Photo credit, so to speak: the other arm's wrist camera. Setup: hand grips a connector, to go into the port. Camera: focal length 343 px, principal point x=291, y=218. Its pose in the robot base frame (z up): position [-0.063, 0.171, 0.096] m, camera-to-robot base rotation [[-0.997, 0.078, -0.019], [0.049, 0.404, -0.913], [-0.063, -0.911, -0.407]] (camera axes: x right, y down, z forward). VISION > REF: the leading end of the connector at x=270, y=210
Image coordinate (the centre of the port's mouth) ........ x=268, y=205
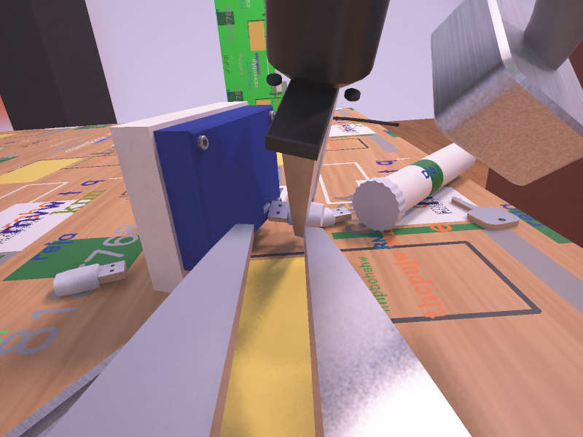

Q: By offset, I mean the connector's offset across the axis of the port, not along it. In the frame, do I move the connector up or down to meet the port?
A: up
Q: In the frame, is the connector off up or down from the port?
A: down
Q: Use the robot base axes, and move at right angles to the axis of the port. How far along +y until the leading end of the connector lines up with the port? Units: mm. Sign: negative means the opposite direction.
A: -1
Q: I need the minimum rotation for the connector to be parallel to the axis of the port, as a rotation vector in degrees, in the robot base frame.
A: [1, 3, -5]
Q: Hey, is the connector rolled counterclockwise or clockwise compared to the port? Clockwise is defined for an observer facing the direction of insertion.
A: counterclockwise
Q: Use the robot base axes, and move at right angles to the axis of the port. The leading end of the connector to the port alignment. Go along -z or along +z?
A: +z
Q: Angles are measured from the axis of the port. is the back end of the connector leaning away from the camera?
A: yes
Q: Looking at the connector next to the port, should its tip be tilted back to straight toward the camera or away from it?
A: Its tip should be tilted back away from the camera.
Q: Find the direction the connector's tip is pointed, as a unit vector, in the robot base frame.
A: [0.95, -0.29, 0.05]
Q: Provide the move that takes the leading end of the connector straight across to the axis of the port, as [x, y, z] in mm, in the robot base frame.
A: [-0.4, -1.0, 2.5]
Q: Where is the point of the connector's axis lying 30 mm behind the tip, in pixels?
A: x=321, y=215
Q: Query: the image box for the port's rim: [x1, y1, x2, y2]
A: [263, 197, 272, 214]
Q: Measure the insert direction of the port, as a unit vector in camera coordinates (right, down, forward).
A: [-0.94, -0.08, 0.33]
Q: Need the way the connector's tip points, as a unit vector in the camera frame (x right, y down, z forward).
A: [-0.97, -0.09, 0.23]
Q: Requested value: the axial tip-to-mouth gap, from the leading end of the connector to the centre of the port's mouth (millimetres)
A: 2 mm
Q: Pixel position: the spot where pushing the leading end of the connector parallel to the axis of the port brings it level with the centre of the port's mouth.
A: x=267, y=210
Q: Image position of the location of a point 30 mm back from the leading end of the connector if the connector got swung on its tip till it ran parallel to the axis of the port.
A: x=320, y=214
